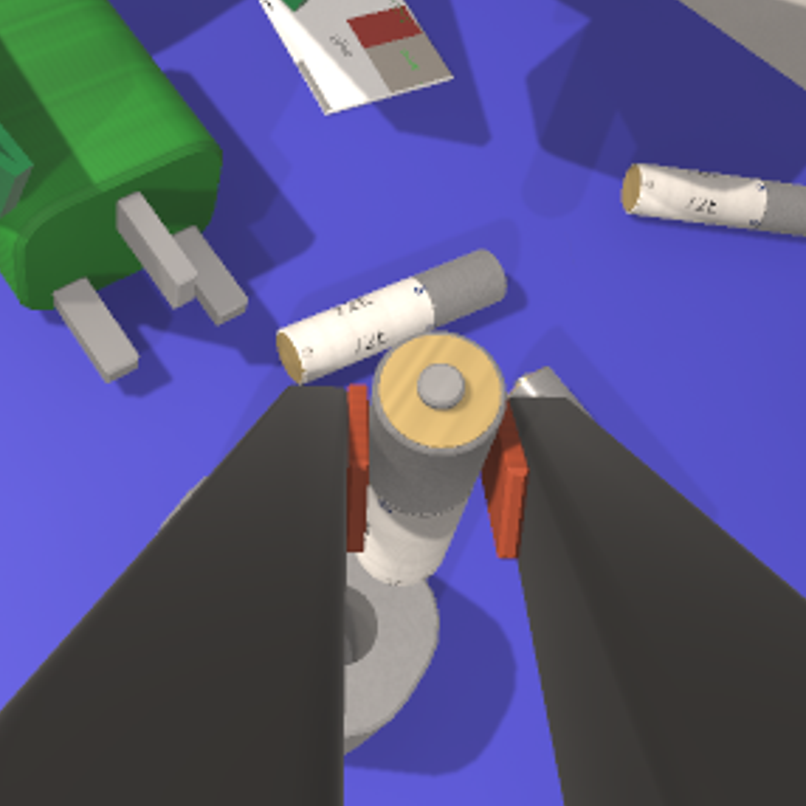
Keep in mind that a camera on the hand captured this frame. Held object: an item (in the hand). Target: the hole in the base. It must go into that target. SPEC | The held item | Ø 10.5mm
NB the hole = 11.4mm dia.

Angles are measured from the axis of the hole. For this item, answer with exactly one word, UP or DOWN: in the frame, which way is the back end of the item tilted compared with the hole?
DOWN

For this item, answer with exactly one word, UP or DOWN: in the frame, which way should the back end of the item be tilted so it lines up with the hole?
UP

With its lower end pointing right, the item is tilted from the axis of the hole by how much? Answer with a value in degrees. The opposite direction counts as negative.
9

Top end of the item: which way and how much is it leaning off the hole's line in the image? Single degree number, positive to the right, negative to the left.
-9°
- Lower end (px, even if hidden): [400, 539]
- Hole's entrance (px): [338, 624]
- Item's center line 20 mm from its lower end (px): [414, 484]
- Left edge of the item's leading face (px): [355, 538]
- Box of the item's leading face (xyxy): [355, 496, 444, 584]
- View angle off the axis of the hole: 17°
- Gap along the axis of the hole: 37 mm
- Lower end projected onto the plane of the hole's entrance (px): [340, 622]
